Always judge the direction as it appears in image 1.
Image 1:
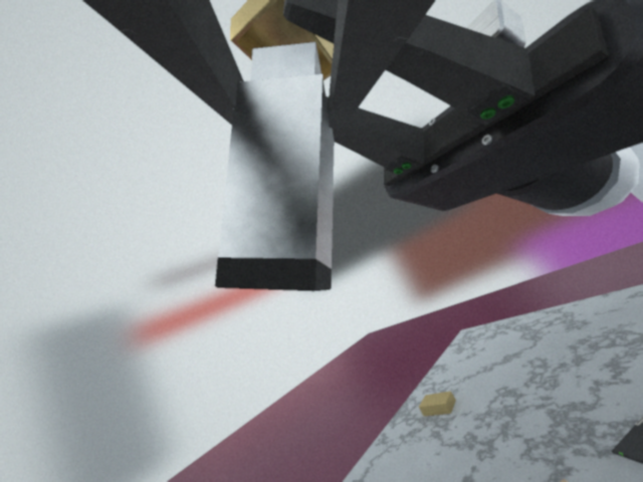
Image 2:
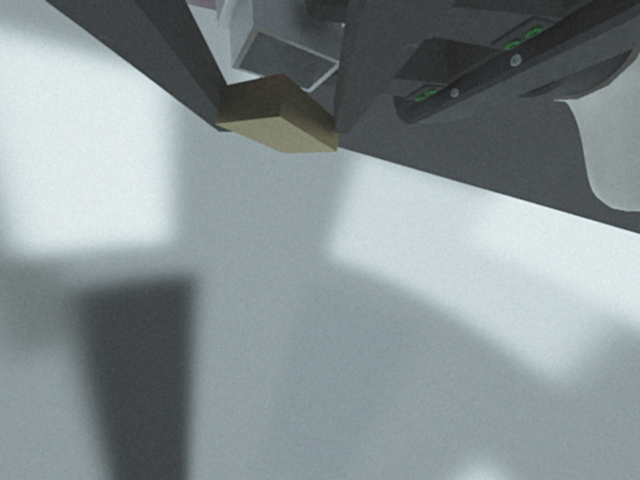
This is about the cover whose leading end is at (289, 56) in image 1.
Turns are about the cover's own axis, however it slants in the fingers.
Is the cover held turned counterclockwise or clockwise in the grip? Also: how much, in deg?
clockwise, 31°
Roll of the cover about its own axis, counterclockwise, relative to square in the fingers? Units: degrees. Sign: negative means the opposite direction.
-31
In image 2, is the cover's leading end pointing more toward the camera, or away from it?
away
